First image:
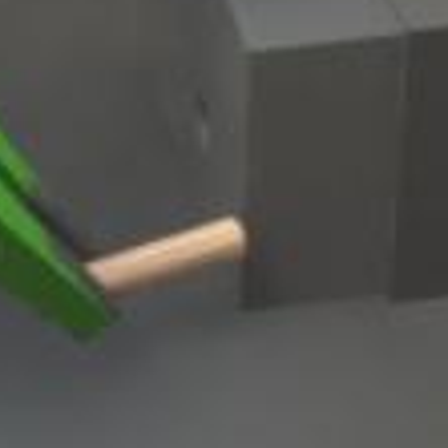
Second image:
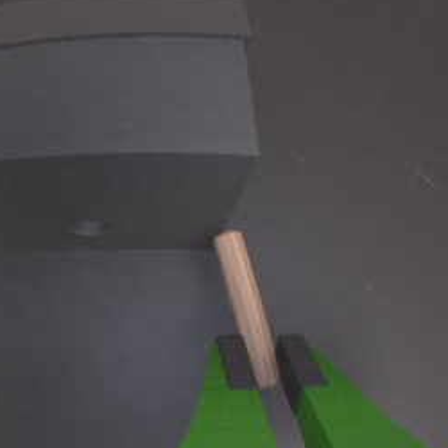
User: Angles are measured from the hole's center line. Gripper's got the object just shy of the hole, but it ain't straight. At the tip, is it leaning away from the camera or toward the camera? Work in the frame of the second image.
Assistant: Toward
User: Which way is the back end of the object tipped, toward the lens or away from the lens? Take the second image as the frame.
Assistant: Away from the lens
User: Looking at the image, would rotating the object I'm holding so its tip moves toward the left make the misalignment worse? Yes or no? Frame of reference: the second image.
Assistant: Yes
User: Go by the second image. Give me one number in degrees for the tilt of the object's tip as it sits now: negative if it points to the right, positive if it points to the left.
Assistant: +14°
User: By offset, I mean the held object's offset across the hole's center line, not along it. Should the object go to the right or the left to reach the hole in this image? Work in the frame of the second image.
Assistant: The left
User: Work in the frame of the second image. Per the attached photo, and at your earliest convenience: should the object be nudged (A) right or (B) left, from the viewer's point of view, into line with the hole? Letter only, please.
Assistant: B
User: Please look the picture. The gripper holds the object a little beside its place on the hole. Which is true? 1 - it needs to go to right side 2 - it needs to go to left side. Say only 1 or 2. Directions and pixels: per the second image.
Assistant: 2
